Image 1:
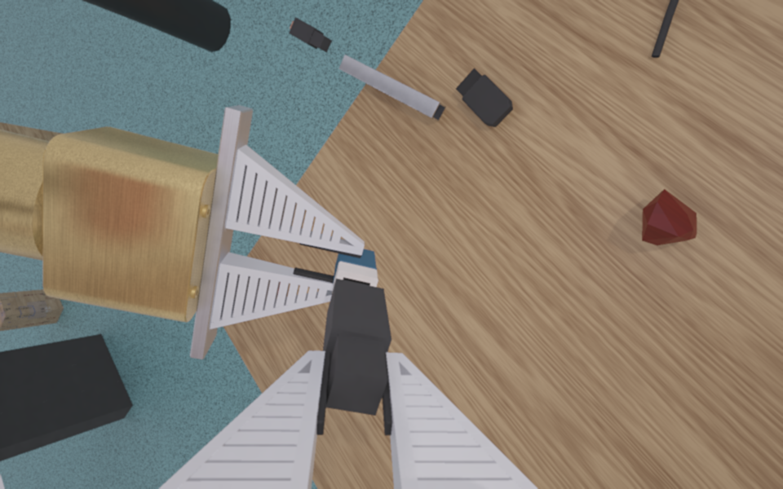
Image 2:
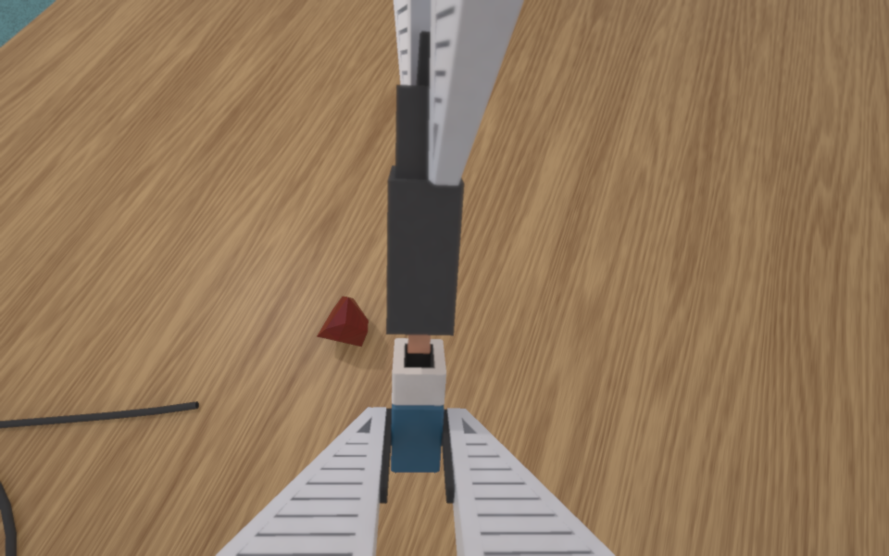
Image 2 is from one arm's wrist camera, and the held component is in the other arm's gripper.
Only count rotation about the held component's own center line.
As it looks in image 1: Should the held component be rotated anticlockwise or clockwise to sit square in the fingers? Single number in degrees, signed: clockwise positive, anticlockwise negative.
-11
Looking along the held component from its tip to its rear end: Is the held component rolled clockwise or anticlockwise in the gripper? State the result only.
anticlockwise
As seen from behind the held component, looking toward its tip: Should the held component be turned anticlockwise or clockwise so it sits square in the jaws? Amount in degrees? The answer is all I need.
anticlockwise, 11°
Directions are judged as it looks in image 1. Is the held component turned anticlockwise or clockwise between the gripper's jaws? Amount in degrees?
clockwise, 11°
